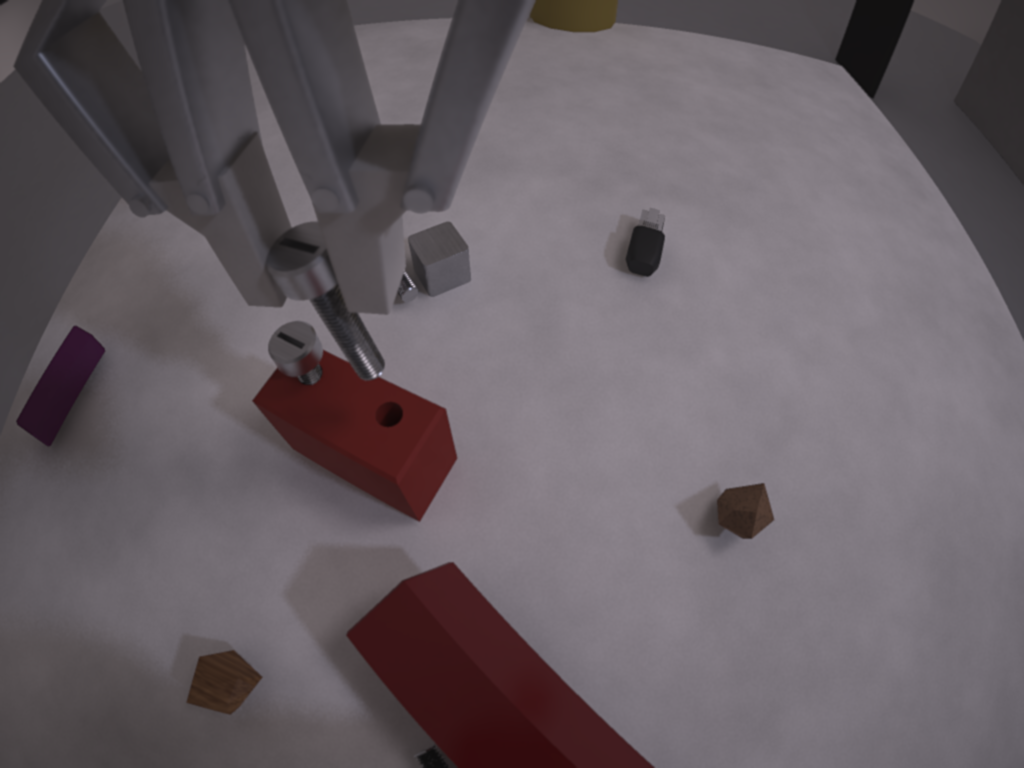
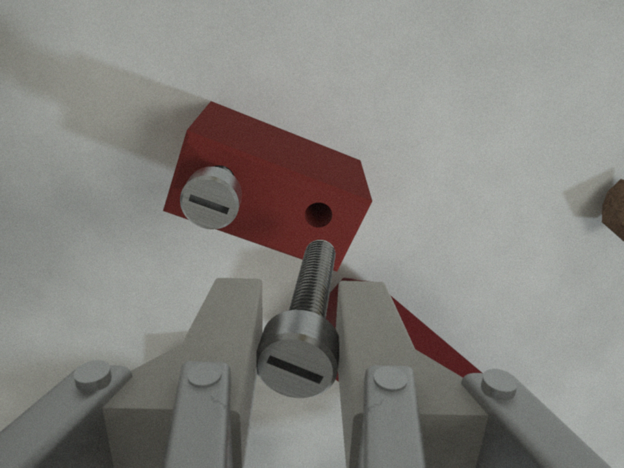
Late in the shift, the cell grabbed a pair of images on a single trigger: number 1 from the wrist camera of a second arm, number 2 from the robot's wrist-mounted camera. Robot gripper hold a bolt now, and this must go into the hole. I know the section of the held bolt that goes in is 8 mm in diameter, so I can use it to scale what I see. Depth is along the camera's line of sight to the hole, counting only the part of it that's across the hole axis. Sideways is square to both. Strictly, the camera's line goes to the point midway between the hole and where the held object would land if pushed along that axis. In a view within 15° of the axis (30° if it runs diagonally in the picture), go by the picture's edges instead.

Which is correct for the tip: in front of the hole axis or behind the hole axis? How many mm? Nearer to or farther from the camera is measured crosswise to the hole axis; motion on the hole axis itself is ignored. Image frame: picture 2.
1 mm in front

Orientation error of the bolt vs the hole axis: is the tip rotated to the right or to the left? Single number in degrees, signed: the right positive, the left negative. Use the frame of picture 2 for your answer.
7

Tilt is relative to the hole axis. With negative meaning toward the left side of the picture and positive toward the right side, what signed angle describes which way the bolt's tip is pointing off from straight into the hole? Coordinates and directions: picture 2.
+7°
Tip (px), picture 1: (371, 367)
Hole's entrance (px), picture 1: (389, 414)
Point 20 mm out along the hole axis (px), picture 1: (374, 379)
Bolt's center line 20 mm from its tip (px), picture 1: (341, 319)
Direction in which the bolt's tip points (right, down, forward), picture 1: [0.12, 0.52, 0.85]
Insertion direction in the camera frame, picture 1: [0.00, 0.50, 0.86]
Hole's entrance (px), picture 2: (318, 215)
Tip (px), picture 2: (320, 252)
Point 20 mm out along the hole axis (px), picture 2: (319, 246)
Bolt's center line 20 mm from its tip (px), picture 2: (311, 295)
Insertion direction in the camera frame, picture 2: [-0.01, -0.46, 0.89]
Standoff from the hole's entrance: 24 mm
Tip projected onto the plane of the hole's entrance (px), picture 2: (318, 212)
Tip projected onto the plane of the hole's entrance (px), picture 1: (389, 412)

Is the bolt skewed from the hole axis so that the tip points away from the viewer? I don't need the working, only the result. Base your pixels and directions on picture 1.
No

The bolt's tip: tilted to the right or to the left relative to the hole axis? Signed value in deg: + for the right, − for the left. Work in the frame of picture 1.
6

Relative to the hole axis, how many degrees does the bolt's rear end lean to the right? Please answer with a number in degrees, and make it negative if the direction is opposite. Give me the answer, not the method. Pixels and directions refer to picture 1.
-6
